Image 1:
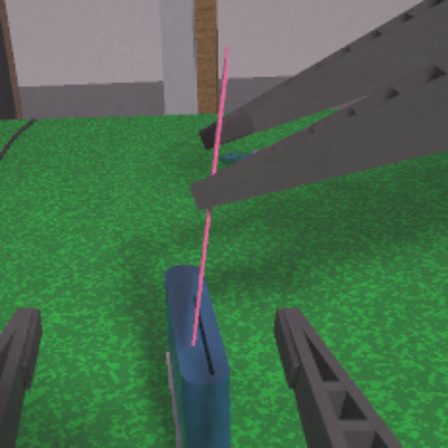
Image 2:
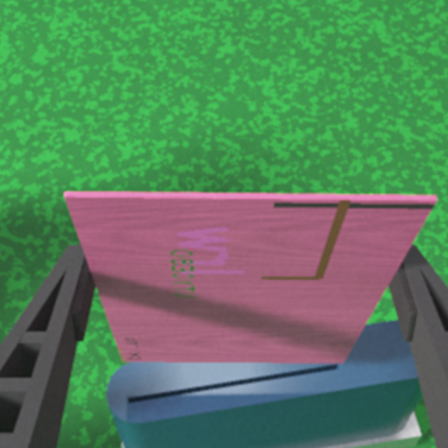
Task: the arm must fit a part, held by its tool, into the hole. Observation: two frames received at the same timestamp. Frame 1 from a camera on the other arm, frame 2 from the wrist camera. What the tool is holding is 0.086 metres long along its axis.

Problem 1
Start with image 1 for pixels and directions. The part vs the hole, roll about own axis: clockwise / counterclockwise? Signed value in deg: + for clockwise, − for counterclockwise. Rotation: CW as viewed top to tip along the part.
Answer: 9
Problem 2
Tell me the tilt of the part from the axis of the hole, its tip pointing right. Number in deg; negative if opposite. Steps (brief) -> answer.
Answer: Tip at [197, 306]
50 mm back along its center line: [213, 172]
If it were straight, that would be at [192, 173]
The difference has a component of 20.9 px right
At about 3.1 px/mm, that's 20.9 / 3.1 = 6.7 mm
Its top leans asin(6.7 / 50) = 8° that way, so its tip points left
So: -8
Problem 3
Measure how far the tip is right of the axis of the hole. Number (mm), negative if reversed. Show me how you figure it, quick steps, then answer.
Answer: Tip at [197, 306], hole at [202, 330]
Gap along the axis ≈ 10.6 mm
Pushed straight in, it lands at [198, 331]
Its miss has a component of 4.0 px left
Scale that way ≈ 2.73 px/mm
Offset = 4.0 / 2.73 = 1.5 mm
So: -1.5
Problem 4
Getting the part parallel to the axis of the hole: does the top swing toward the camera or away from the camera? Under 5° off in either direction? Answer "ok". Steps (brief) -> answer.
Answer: If it were straight, the part would be seen about 60° from end-on
It's seen about 61° from end-on
Its top leans 61 - 60 = 1° away from the camera, so its tip points toward the camera
So: ok
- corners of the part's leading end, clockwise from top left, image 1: [199, 275], [201, 275], [194, 344], [192, 344]
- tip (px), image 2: [233, 361]
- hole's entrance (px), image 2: [234, 383]
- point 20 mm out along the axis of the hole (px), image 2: [234, 350]
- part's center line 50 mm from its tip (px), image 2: [241, 286]
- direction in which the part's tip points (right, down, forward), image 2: [-0.02, 0.46, 0.89]
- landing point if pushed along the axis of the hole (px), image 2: [233, 377]
